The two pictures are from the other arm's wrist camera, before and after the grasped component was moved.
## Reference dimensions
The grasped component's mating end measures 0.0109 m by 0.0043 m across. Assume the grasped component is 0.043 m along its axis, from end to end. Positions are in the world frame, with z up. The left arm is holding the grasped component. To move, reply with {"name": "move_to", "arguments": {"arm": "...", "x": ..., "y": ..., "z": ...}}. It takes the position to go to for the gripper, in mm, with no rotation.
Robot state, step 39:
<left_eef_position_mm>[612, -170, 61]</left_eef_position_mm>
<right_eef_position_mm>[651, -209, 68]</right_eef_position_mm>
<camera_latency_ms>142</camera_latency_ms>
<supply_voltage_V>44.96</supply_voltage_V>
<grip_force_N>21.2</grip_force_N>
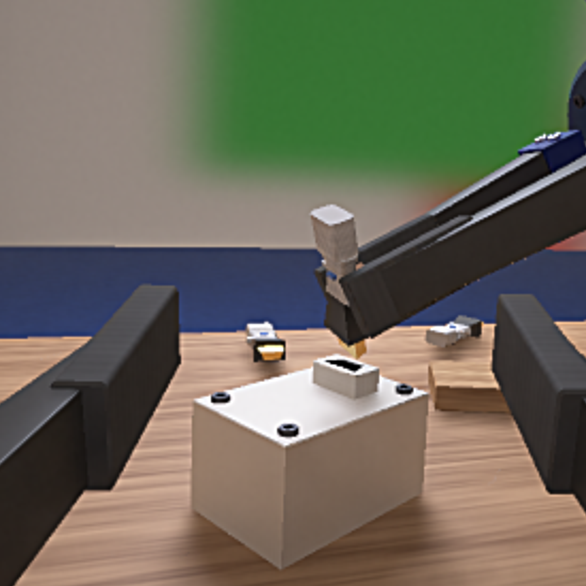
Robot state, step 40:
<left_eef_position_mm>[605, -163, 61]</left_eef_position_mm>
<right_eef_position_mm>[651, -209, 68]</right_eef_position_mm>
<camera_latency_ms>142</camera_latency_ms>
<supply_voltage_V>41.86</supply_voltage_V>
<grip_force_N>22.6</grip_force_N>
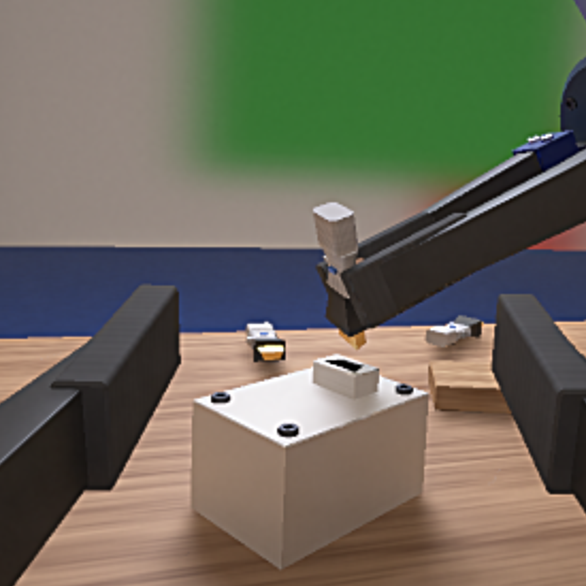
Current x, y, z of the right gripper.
[651, -209, 68]
